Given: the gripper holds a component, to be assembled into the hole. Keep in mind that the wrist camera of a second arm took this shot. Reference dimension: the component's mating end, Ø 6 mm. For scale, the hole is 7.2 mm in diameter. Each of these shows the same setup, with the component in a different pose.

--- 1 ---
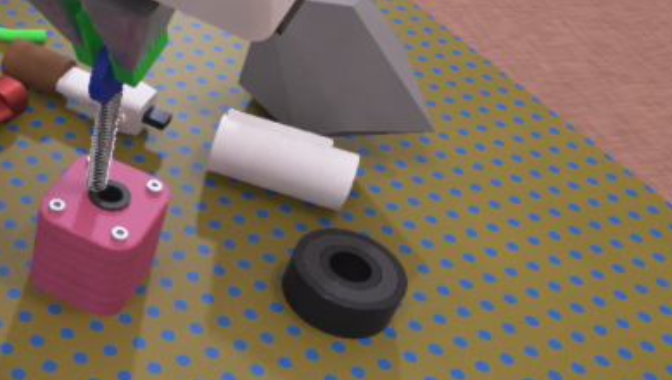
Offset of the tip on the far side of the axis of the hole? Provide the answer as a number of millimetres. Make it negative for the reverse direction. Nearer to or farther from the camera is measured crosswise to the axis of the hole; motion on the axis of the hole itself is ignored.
+2.0
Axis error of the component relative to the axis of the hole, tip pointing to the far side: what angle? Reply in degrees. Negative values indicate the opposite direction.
+3
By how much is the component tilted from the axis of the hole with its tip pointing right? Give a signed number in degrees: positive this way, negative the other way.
+1

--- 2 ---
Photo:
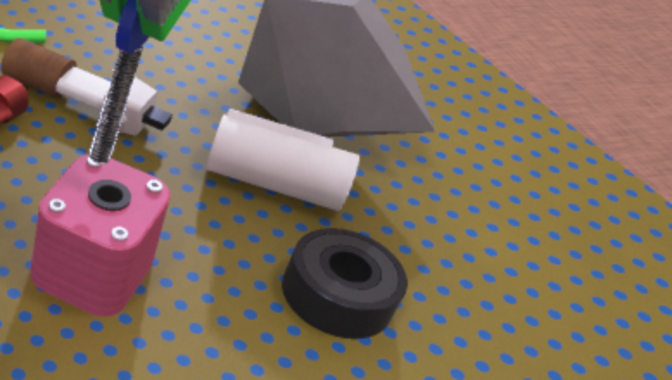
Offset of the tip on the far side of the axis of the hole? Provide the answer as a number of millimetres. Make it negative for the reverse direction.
+2.7
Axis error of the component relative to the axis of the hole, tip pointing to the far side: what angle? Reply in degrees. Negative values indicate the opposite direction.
-11
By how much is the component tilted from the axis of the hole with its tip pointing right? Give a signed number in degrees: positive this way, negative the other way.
-5

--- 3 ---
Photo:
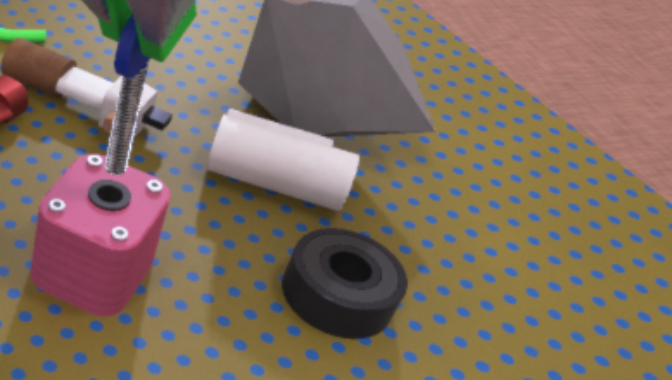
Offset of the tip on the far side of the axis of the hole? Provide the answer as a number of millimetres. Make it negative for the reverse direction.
0.0
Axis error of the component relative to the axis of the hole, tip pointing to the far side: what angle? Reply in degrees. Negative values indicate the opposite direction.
0
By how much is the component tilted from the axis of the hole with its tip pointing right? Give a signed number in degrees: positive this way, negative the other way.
0

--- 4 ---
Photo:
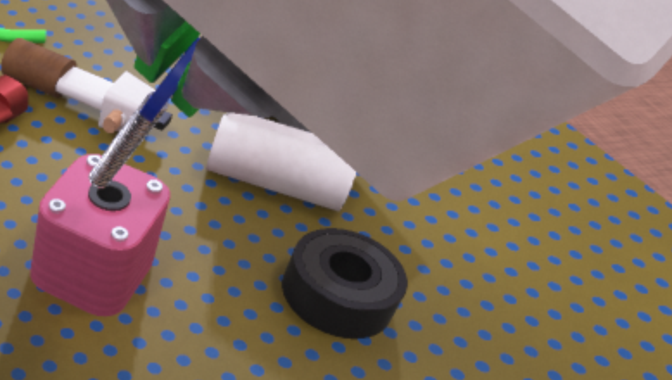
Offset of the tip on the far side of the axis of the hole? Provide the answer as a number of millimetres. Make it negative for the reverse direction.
-8.8
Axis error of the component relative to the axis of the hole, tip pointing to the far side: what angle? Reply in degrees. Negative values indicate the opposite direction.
+10
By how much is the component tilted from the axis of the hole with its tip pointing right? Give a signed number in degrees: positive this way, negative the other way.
-18

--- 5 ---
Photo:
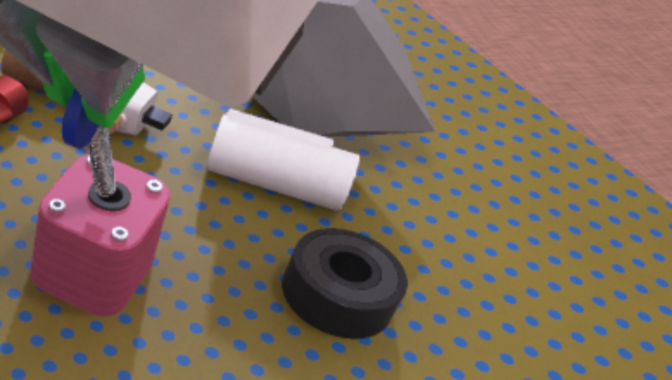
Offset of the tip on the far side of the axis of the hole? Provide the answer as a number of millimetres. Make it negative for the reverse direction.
-2.9
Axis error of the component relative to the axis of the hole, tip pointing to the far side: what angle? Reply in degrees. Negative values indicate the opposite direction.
+22
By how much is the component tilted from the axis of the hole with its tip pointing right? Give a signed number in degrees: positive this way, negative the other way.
+9

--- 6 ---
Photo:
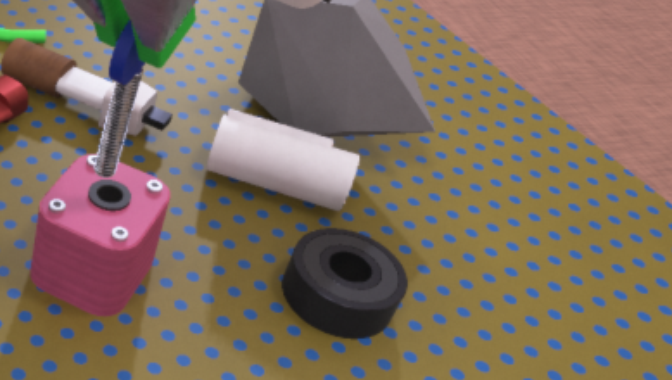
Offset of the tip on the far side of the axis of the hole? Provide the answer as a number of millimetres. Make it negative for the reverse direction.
-5.0
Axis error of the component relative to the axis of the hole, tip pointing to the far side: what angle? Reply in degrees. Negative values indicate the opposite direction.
+3
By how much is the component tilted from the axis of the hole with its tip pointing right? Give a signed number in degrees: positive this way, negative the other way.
-3

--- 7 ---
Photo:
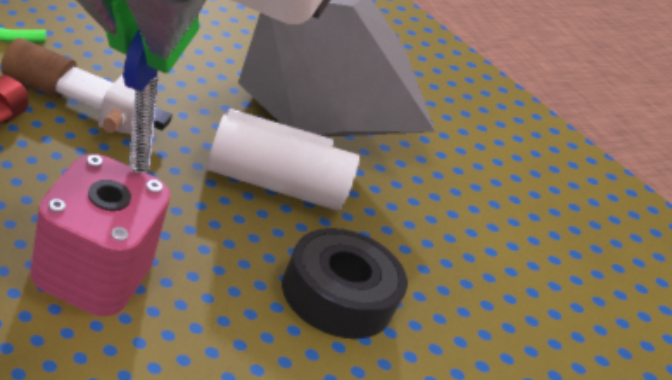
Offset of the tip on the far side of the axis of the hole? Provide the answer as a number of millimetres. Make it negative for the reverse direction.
+13.8
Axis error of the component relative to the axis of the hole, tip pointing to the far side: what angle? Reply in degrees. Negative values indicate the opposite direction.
+6
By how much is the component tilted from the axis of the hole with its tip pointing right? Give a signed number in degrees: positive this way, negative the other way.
+6

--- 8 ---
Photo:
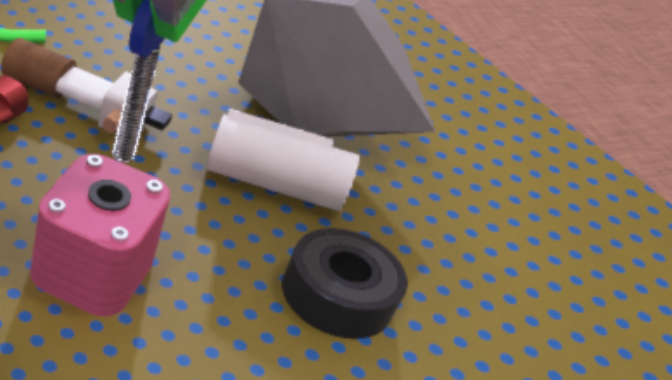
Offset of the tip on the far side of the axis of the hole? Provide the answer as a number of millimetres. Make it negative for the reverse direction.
+3.2
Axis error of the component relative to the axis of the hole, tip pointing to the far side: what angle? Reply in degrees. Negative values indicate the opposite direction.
-4
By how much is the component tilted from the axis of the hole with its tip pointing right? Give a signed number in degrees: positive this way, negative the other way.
-1
